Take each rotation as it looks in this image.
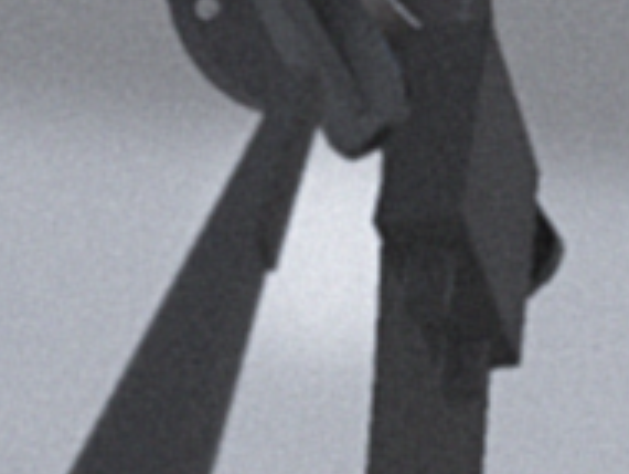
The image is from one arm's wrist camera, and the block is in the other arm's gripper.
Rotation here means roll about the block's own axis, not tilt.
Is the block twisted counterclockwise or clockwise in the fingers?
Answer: Clockwise
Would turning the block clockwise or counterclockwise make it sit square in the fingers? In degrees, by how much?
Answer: 23.7 degrees counterclockwise
